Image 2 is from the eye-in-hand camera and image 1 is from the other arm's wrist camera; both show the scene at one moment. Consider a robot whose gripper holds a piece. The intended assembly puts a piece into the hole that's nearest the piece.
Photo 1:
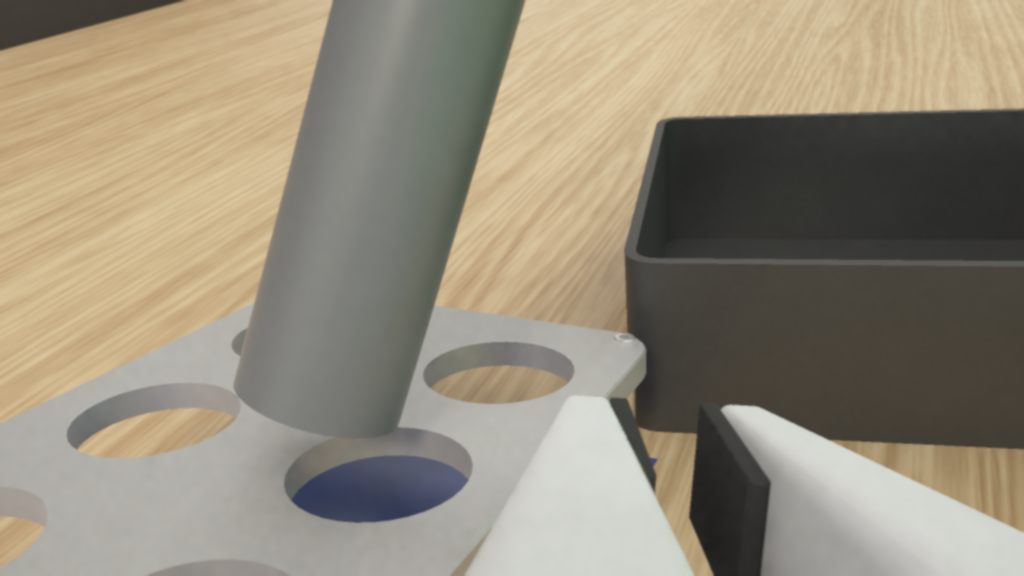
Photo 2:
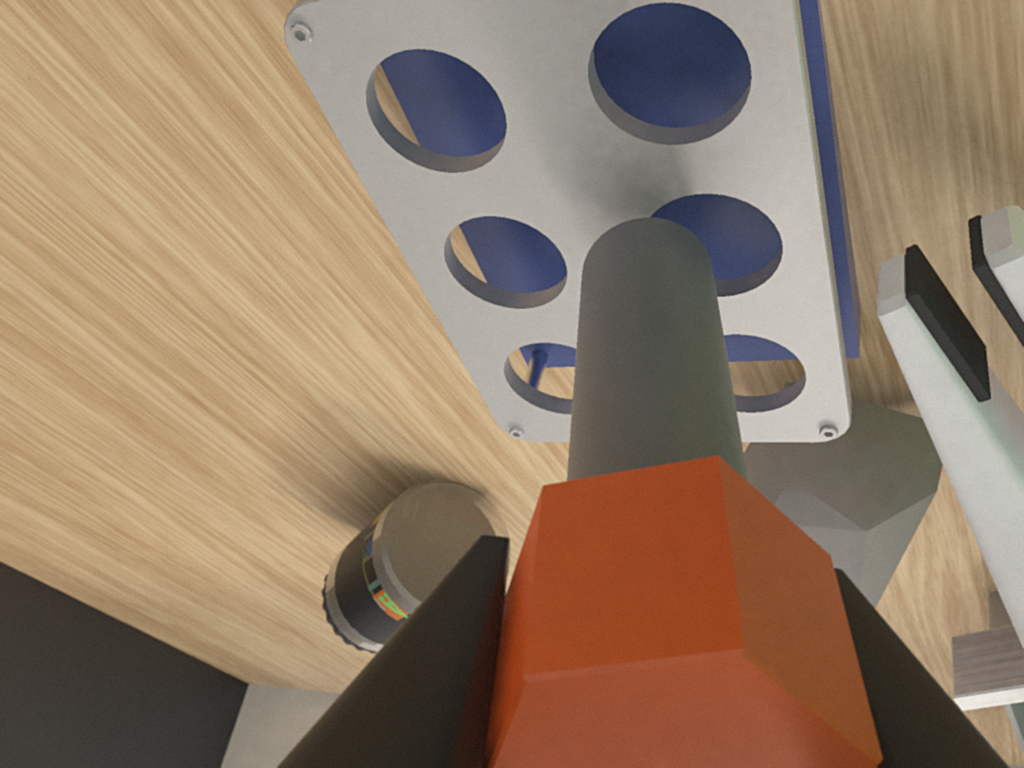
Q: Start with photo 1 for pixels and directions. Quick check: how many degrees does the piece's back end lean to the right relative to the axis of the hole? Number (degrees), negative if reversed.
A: +19.9

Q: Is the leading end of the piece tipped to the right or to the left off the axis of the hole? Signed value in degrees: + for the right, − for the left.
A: -19.9

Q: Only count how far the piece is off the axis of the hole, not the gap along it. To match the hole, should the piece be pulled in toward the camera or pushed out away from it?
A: Pulled in

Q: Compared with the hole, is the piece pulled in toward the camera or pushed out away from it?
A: Pushed out
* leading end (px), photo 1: (318, 400)
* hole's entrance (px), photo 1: (379, 470)
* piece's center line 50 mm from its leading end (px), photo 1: (403, 95)
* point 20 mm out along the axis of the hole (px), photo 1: (369, 352)
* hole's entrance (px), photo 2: (710, 248)
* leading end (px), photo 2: (646, 277)
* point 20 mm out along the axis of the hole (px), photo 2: (698, 318)
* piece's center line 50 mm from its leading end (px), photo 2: (653, 420)
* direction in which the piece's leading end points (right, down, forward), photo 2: [0.09, -0.56, 0.83]
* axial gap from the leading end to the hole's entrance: 0.9 cm
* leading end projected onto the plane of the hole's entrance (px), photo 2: (653, 247)
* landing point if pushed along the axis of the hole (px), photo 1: (323, 451)
